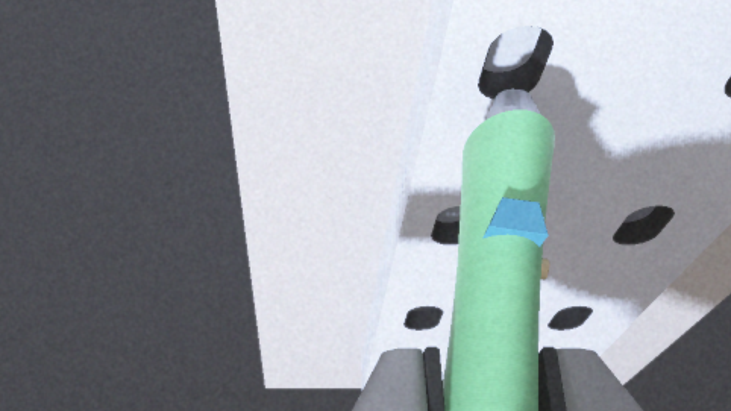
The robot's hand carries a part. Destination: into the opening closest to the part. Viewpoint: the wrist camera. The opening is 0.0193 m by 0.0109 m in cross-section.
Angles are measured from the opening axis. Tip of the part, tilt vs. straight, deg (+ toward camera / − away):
3.4°
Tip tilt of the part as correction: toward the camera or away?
As correction, the tip should be tilted 3.4° away from the camera.
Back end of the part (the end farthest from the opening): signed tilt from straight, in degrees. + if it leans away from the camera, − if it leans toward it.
3.4°
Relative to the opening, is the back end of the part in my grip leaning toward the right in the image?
No
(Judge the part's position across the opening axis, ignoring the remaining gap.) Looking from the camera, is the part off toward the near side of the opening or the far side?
Far side
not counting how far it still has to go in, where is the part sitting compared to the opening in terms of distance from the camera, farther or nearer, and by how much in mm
farther, 5 mm
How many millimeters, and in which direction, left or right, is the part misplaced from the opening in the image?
2 mm, left
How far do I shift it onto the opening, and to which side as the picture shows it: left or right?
2 mm to the right
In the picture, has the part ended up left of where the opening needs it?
Yes
